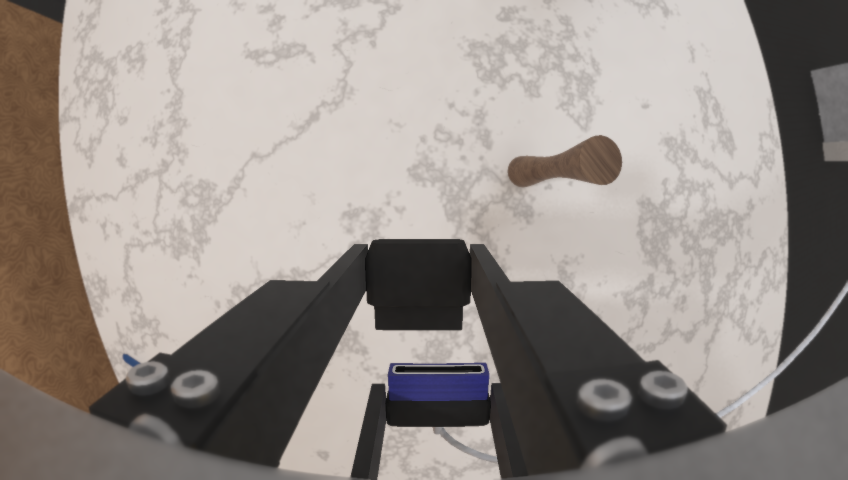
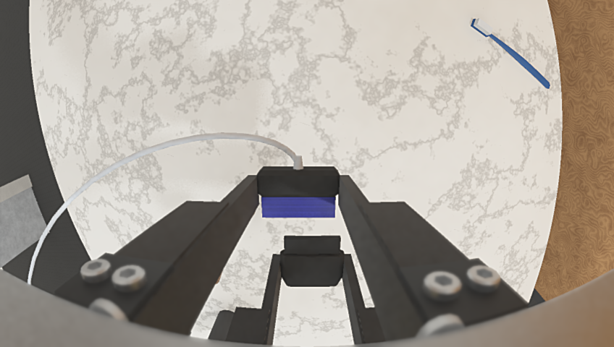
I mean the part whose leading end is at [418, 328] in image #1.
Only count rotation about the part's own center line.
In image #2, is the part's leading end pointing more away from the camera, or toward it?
Toward
